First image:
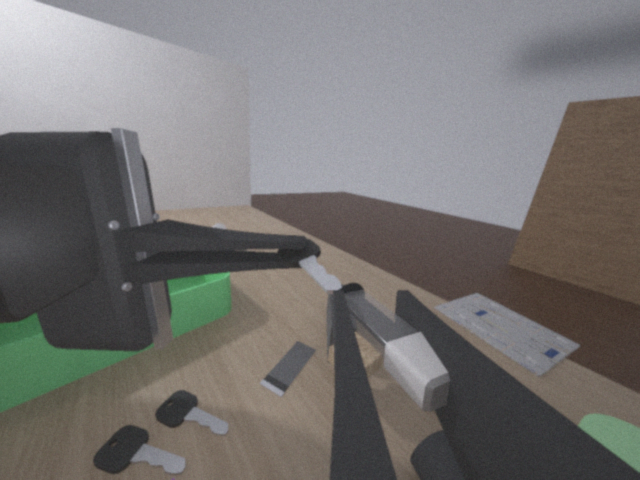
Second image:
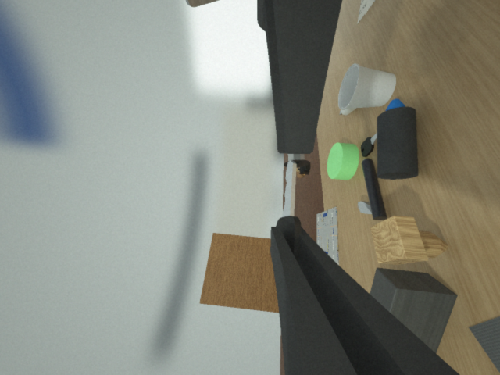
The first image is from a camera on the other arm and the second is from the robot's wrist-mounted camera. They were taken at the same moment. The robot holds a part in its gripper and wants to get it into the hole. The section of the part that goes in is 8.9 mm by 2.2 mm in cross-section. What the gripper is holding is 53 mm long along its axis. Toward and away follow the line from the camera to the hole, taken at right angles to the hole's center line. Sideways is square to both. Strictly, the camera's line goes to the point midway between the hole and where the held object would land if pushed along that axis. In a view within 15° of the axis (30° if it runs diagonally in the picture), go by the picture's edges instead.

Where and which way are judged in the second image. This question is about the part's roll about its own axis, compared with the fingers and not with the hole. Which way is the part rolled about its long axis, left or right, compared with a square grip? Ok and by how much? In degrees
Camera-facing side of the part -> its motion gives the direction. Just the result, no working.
right, 15°
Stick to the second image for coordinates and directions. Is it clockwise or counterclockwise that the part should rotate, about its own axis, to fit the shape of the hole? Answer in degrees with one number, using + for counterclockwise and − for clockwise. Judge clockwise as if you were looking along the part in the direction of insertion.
15
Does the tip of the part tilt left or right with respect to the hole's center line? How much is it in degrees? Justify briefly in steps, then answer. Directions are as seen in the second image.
Tip at (290, 161)
30 mm back along its center line: (287, 214)
If it were straight, that would be at (294, 215)
The difference has a component of 6.1 px left
At about 1.95 px/mm, that's 6.1 / 1.95 = 3.1 mm
Its back end leans asin(3.1 / 30) = 6° that way, so its tip points right
=> right, 6°
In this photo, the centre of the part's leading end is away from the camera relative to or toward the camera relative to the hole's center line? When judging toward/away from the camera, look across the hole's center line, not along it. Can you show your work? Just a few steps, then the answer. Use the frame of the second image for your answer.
The second image: tip at (290, 161), hole at (296, 163)
The first image: tip at (339, 290), hole at (350, 298)
Let g be the gap along the axis, d the offset away from the second image's camera, and s the offset to the right in the second image
s ≈ -2.9 mm
In the second image it looks -1.5 mm out along the axis: 0.95 g + 0.31 d = -1.5
In the first image it looks 5.4 mm out along the axis: 0.65 g - 0.65 d - 0.39 s = 5.4
Solving: g = 0.4 mm, d = -6.1 mm
=> toward
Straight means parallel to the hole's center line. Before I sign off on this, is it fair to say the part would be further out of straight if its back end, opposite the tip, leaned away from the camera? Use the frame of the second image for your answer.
No
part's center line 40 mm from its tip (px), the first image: (300, 253)
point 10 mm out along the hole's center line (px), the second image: (297, 180)
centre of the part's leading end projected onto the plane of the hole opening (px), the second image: (290, 161)
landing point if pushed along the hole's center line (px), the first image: (339, 291)
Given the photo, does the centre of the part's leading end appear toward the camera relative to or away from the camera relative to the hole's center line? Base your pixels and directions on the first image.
toward
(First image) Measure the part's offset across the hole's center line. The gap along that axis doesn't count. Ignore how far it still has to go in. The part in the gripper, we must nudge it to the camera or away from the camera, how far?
Away from the camera, 6.8 mm.
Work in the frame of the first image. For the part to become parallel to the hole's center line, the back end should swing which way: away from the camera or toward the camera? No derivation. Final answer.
away
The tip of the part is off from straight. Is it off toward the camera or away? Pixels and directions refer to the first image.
away
